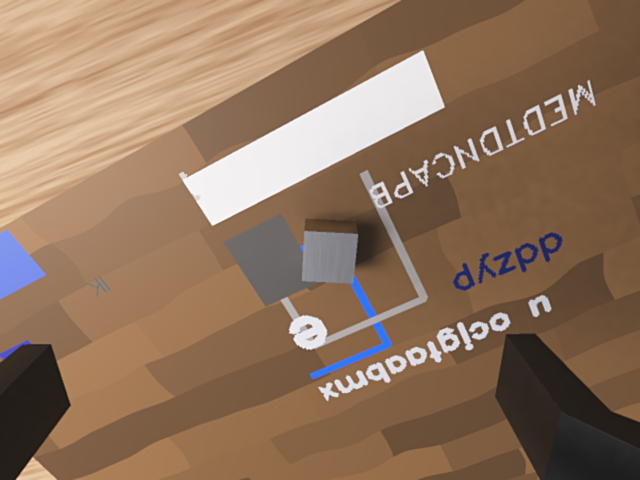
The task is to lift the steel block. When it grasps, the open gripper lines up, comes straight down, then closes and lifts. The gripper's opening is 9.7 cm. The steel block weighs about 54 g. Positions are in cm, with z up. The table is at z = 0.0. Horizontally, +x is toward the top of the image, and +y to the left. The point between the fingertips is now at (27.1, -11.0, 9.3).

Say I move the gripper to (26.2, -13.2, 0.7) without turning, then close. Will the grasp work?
Yes.

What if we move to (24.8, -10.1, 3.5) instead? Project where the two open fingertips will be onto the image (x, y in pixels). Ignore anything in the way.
(140, 320) and (401, 315)

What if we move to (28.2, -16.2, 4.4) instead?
(303, 246) and (606, 239)

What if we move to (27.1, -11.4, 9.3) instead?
(78, 375) and (517, 366)
